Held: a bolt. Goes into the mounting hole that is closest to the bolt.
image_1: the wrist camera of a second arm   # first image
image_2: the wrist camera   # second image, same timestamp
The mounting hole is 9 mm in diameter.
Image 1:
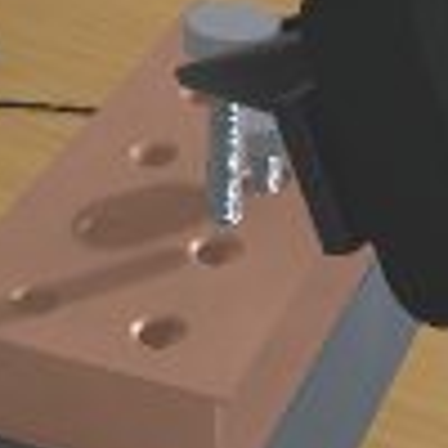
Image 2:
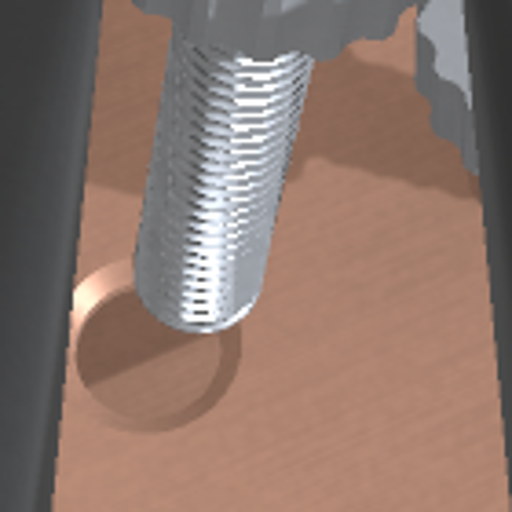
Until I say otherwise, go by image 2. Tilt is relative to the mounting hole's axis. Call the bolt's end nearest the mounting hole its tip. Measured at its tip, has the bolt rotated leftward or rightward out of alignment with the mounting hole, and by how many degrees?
Leftward, 7°

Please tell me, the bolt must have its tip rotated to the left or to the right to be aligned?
To the right.

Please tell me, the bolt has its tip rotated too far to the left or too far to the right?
Too far to the left.

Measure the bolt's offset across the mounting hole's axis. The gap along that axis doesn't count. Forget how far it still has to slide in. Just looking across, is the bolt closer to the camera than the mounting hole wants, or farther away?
farther away

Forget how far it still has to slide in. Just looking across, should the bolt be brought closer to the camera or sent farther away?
closer

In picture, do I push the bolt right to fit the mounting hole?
No

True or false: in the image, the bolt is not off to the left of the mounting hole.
True

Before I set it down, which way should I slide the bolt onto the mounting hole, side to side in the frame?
Left
